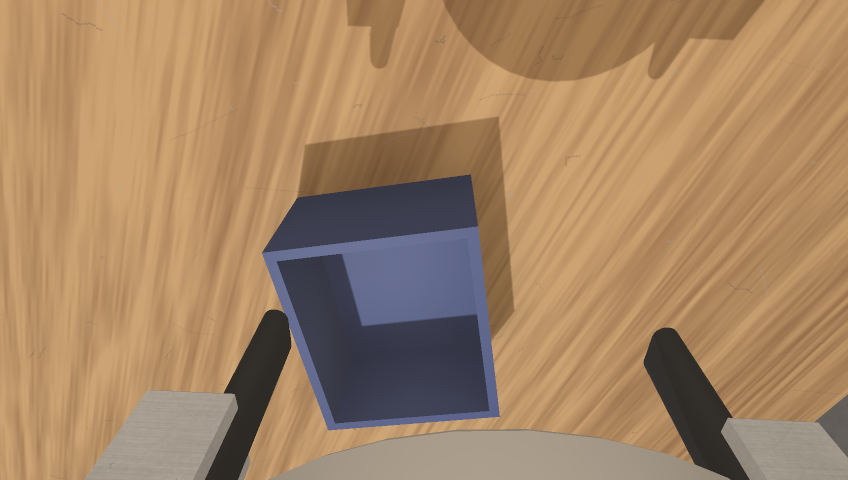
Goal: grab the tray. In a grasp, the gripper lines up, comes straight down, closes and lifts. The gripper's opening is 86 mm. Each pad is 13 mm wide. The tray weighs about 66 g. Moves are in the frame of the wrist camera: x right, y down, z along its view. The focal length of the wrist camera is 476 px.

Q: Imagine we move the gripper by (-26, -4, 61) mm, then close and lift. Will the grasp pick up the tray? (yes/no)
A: yes

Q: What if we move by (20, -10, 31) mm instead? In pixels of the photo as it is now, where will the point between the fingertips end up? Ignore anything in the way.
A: (524, 284)

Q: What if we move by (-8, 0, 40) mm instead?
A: (432, 311)
